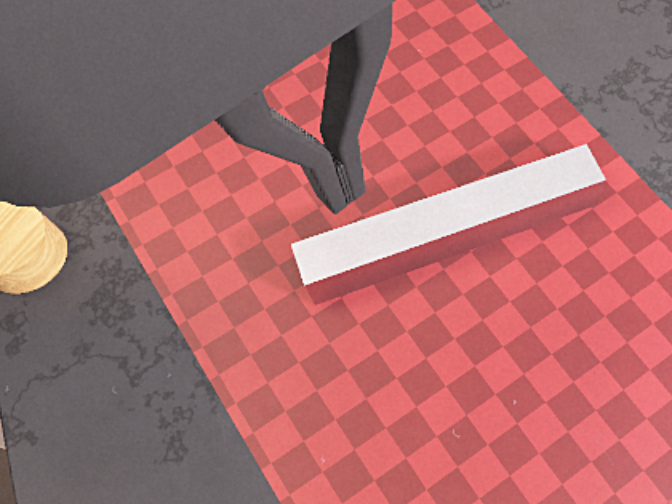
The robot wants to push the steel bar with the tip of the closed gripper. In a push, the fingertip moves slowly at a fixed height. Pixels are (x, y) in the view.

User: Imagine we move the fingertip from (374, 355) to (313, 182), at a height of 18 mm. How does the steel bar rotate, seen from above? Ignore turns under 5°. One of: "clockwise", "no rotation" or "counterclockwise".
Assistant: clockwise
